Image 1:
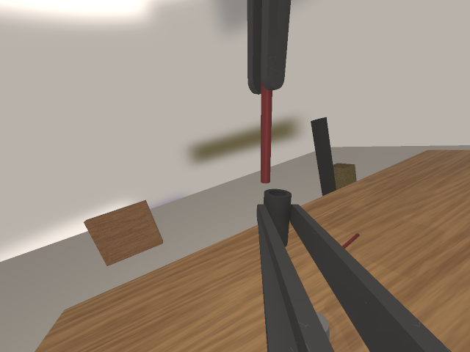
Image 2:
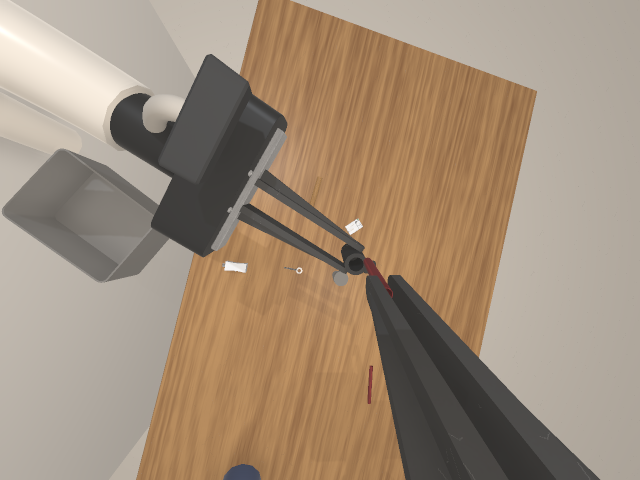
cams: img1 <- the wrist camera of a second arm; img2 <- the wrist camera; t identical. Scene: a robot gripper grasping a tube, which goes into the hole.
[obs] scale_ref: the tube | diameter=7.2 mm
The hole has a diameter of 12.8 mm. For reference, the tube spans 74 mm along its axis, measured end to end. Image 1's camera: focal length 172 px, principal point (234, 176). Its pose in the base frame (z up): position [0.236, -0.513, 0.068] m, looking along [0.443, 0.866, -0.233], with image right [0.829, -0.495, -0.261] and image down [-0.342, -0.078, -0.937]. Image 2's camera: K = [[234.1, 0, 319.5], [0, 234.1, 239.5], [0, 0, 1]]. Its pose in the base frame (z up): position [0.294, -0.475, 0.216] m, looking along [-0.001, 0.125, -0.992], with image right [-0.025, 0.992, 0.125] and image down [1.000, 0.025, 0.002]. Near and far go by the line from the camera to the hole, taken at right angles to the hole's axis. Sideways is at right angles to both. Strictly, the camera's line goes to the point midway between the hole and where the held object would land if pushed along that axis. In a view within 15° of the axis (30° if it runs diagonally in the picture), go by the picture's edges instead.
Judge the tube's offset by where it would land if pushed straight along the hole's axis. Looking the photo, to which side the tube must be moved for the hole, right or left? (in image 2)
Left
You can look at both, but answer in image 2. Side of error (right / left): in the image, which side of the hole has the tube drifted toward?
Right
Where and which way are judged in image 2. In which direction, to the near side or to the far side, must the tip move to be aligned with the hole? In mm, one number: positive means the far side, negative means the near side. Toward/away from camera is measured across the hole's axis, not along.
0.4
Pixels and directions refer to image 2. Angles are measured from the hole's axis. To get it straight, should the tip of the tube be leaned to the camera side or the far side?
Lean it 7° to the camera side.
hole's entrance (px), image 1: (277, 192)
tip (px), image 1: (265, 181)
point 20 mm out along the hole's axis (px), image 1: (279, 166)
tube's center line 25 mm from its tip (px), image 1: (265, 149)
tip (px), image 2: (367, 261)
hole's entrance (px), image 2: (356, 264)
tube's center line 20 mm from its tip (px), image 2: (371, 267)
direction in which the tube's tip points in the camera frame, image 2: [0.08, -0.13, 0.99]
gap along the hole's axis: 7.5 mm
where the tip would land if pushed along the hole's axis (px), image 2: (366, 259)
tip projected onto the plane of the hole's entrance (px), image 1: (264, 191)
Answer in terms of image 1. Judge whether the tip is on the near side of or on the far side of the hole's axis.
far side
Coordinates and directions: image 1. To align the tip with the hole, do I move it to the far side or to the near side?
near side
